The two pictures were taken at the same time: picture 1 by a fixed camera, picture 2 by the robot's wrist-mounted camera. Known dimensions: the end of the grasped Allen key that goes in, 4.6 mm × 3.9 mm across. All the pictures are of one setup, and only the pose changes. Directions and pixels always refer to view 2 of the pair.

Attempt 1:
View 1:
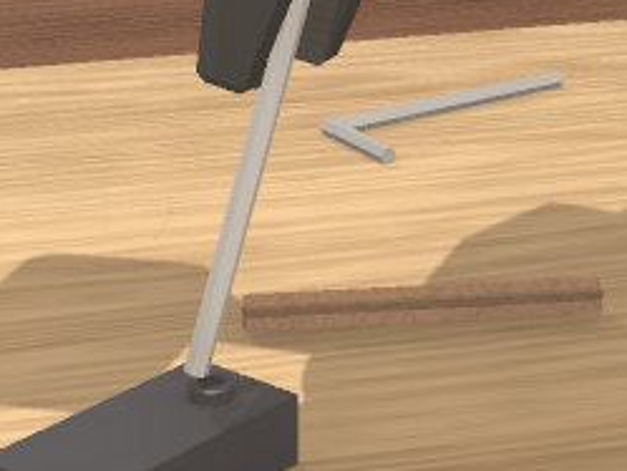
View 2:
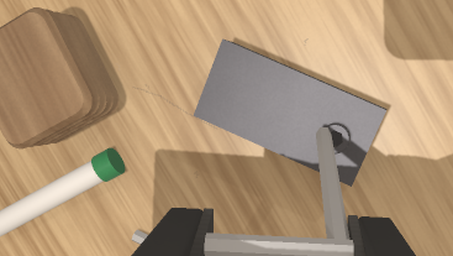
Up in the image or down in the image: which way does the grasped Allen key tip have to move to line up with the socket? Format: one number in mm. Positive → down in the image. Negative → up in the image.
1.7

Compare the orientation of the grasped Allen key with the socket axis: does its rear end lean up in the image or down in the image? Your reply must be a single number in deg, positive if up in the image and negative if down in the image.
-14

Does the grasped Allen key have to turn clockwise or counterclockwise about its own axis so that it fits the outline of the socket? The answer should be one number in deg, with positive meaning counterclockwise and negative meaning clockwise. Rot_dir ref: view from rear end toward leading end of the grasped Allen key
-19
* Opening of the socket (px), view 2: (334, 138)
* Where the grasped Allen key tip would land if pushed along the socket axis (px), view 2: (324, 133)

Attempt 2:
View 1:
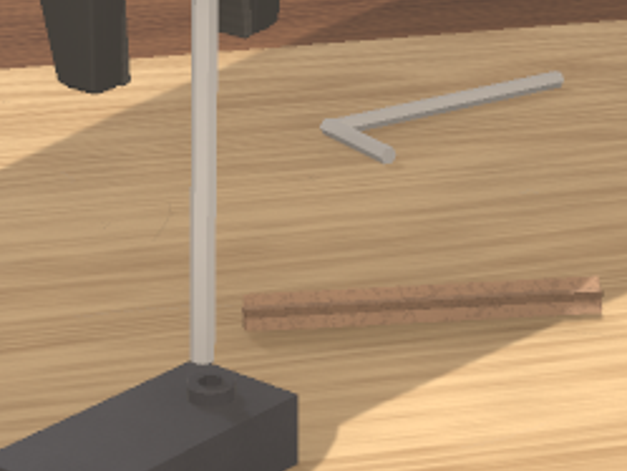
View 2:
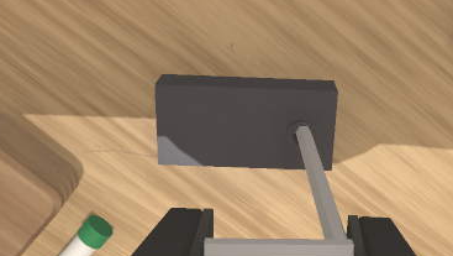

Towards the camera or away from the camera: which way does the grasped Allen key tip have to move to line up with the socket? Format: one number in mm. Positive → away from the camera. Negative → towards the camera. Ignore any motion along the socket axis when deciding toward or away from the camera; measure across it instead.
2.4

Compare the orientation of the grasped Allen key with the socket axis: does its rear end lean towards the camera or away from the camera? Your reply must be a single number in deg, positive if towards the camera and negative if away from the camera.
-1

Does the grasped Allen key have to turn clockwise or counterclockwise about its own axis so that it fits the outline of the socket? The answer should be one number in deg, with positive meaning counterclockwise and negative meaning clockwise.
0
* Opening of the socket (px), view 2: (300, 137)
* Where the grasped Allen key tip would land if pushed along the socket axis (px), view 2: (302, 129)

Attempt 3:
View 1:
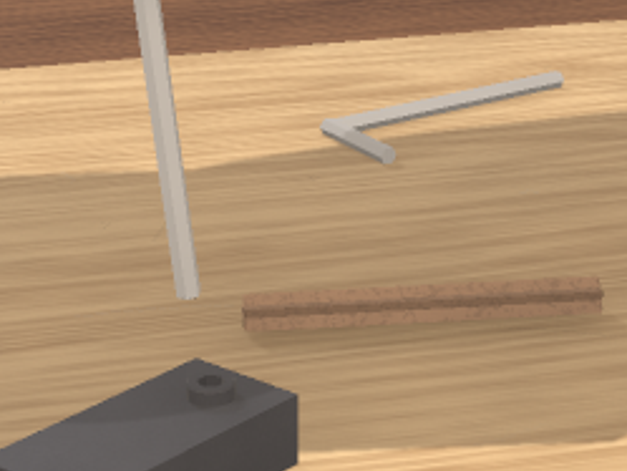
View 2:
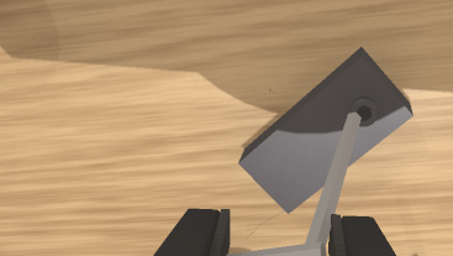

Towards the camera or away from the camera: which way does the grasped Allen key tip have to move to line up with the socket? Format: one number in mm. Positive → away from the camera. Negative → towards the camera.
3.5

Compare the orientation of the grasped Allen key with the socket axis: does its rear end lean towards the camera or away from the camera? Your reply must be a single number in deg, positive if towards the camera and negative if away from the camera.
-2
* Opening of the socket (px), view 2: (364, 113)
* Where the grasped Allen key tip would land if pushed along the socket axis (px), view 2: (353, 102)

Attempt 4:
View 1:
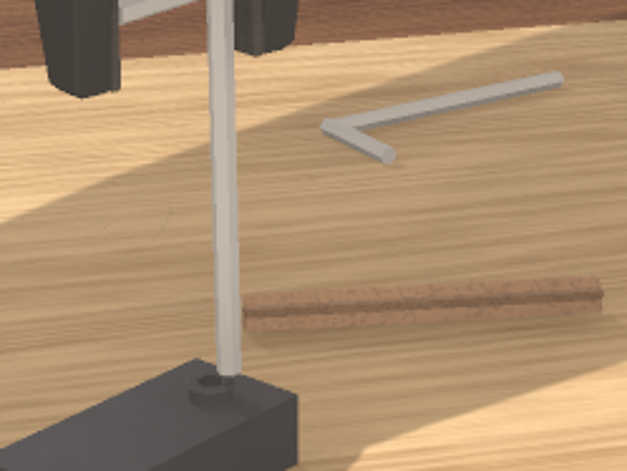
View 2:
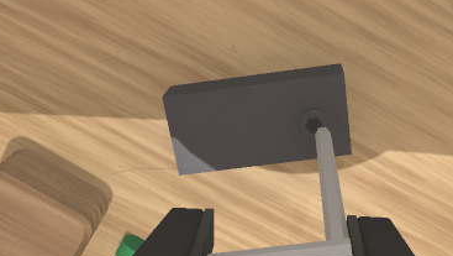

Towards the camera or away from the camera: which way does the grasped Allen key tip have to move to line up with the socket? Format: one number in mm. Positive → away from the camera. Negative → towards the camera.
-2.3

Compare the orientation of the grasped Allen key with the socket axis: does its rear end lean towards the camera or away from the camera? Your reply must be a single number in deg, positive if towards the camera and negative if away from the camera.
0

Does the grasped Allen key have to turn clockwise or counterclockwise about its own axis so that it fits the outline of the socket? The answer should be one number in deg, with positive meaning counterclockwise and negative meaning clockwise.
0
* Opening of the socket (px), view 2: (313, 125)
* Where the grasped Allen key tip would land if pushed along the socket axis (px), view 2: (322, 131)
